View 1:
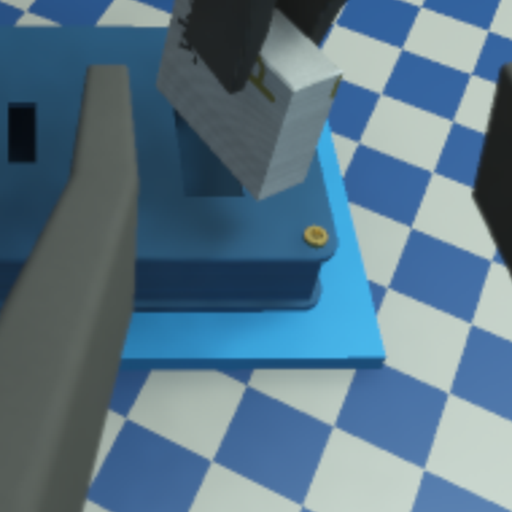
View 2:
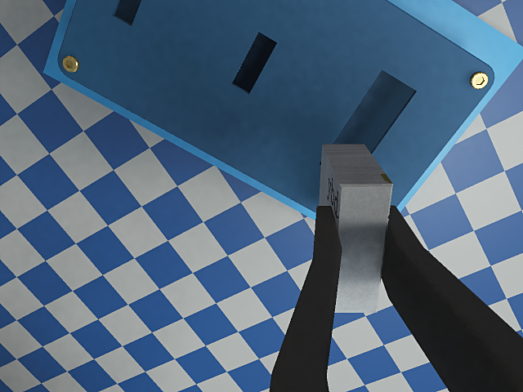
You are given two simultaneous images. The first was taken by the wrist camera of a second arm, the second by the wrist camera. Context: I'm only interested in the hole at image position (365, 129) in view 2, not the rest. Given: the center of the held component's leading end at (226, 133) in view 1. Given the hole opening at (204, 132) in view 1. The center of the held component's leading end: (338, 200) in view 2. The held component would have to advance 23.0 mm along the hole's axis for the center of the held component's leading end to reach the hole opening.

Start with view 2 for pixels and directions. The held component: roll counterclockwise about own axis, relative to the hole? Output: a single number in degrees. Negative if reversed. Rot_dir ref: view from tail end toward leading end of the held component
+29
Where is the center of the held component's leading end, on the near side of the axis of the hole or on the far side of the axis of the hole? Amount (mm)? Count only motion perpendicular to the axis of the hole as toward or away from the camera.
13.2 mm to the far side
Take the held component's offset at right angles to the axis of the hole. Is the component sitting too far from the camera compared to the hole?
Yes
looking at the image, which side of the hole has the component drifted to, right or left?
left
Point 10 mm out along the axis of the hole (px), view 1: (209, 106)
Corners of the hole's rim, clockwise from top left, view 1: (169, 74), (223, 75), (243, 196), (184, 196)
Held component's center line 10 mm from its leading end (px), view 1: (235, 102)
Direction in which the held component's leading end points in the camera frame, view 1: [-0.11, 0.74, 0.66]
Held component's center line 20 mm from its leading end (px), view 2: (350, 229)
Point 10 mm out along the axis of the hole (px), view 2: (369, 137)
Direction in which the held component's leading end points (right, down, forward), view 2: [0.00, -0.40, 0.92]
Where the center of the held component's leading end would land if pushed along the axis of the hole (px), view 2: (334, 174)
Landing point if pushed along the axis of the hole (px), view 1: (213, 197)
